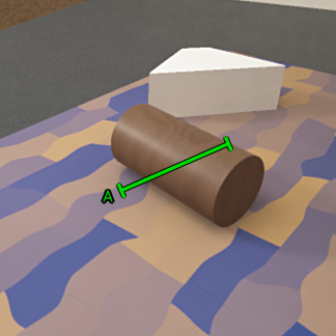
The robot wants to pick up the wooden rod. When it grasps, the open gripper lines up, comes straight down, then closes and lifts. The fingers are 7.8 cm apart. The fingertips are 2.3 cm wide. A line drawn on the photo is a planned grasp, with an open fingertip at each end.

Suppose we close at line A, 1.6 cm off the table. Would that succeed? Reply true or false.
true
